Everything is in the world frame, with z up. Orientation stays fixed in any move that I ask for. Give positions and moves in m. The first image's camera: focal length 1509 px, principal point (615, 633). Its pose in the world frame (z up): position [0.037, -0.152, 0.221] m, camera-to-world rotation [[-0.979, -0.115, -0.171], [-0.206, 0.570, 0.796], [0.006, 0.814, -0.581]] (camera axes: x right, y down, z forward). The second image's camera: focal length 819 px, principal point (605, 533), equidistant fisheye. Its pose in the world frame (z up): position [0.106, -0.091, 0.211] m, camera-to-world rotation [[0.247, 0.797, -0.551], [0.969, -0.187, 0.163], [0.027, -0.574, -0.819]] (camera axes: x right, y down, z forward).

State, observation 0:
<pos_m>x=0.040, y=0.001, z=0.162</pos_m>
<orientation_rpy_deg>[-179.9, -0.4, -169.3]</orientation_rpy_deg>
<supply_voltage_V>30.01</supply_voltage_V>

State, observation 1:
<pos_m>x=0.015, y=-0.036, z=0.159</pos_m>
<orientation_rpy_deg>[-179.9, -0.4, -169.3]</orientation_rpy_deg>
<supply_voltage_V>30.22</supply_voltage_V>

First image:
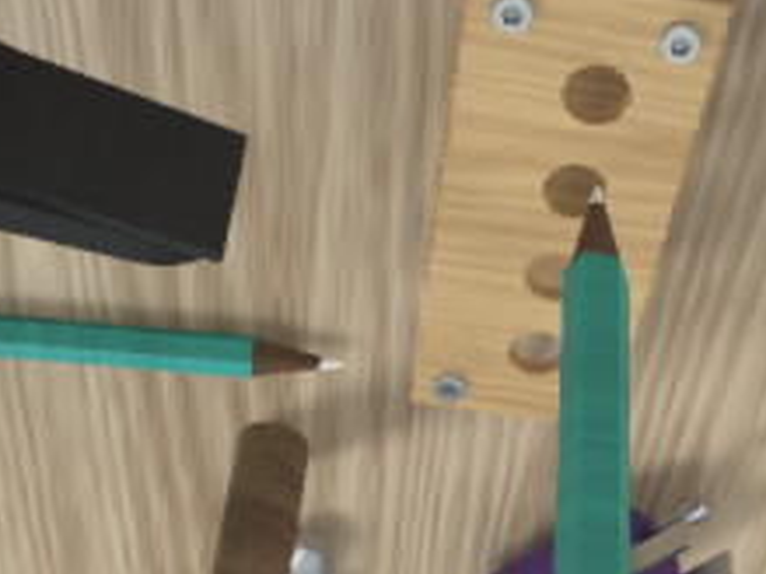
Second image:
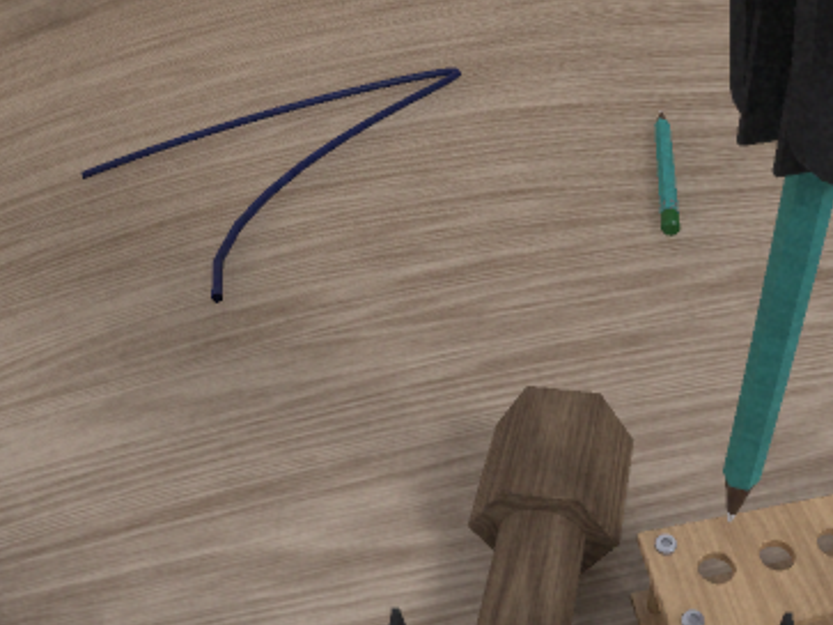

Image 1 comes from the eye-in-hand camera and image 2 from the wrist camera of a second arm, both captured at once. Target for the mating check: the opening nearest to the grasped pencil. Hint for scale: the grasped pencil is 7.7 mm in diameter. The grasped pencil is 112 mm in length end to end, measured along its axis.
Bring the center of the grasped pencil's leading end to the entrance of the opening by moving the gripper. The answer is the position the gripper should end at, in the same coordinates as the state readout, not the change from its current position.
x=0.015, y=-0.036, z=0.141
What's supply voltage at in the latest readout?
30.22 V
